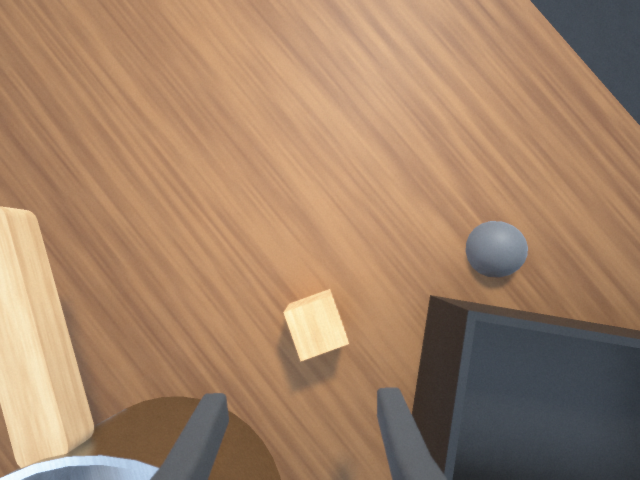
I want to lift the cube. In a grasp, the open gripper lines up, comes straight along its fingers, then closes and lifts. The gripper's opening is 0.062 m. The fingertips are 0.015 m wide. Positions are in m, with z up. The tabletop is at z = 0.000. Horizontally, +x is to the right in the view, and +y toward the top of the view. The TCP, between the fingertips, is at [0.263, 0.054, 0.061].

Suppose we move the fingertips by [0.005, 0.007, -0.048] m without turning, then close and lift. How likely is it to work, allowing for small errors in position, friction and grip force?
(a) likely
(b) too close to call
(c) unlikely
c

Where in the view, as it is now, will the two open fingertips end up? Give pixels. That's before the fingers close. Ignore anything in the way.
[262, 353] and [370, 349]

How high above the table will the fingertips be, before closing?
0.013 m

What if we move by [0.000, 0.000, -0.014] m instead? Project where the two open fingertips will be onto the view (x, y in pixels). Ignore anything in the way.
[237, 393] and [371, 388]

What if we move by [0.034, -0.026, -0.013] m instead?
[311, 451] and [447, 447]

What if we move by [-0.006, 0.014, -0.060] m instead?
[248, 334] and [348, 331]

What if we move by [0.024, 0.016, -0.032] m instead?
[293, 345] and [412, 341]

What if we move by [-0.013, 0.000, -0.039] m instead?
[225, 371] and [339, 367]
